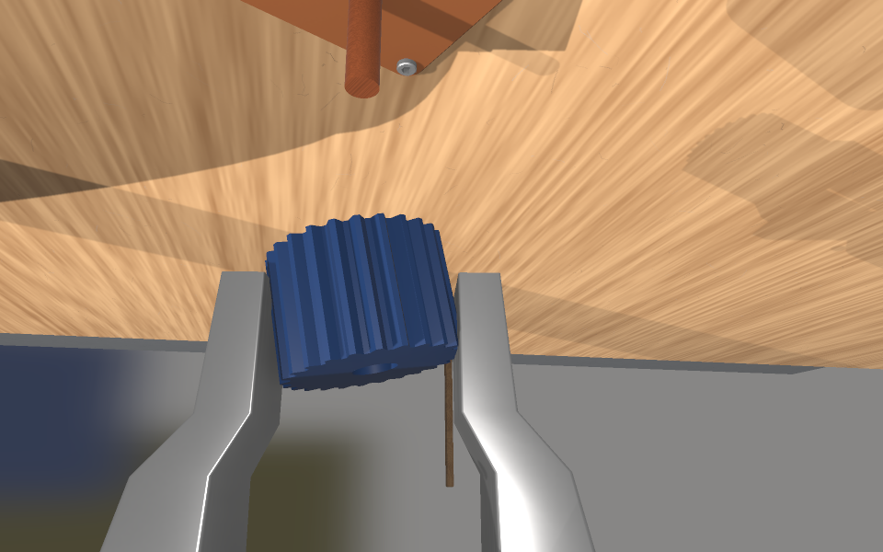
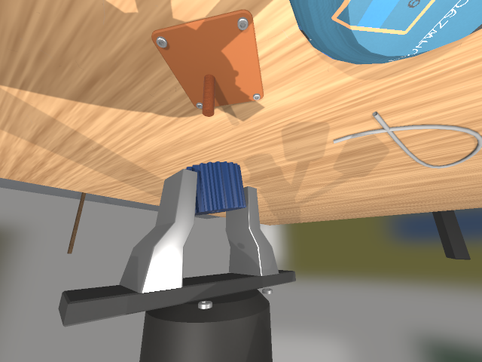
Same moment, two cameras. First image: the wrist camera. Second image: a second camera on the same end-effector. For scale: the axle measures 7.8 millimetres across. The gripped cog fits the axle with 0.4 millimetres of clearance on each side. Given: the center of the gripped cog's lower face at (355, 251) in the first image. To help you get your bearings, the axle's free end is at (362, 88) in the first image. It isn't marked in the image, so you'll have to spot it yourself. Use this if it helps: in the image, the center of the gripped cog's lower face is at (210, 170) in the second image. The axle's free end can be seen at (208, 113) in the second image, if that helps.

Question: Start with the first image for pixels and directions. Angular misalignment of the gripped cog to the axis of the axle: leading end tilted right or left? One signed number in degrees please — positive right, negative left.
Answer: -11

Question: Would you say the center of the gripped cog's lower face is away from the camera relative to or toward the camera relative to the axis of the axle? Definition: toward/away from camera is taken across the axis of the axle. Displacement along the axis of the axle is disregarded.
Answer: Toward

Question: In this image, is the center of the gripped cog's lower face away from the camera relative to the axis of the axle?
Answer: No
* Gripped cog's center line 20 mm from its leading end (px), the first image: (371, 351)
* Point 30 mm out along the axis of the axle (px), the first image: (357, 209)
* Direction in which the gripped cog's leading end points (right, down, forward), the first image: [-0.20, -0.93, 0.29]
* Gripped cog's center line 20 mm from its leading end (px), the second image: (215, 205)
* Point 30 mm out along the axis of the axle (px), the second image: (206, 154)
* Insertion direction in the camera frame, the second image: [-0.01, -0.95, 0.32]
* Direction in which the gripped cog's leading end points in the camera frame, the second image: [-0.14, -0.97, 0.18]
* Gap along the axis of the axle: 41.5 mm
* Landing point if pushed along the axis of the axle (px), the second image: (213, 109)
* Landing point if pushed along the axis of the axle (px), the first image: (362, 73)
